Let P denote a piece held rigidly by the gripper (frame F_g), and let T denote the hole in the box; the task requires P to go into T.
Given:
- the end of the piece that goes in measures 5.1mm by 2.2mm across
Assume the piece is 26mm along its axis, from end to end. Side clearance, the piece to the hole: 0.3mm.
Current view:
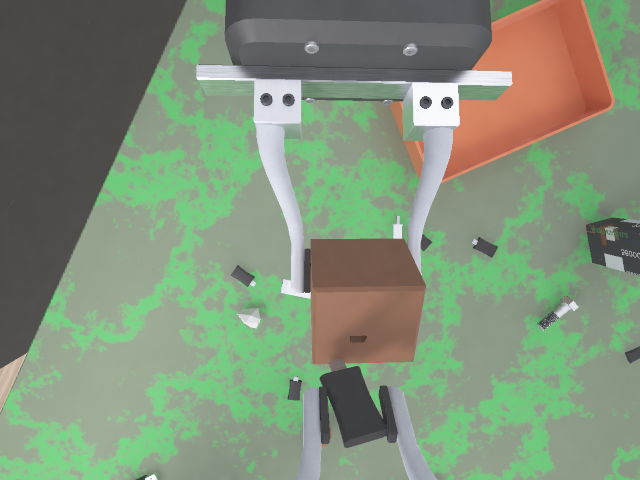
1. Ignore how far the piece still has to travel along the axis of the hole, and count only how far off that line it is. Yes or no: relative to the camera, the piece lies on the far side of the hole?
Yes
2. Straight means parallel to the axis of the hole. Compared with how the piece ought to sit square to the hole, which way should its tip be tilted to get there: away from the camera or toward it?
Away from the camera
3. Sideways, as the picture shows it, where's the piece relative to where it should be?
Too far left
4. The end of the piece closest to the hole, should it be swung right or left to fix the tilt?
It should be swung right.
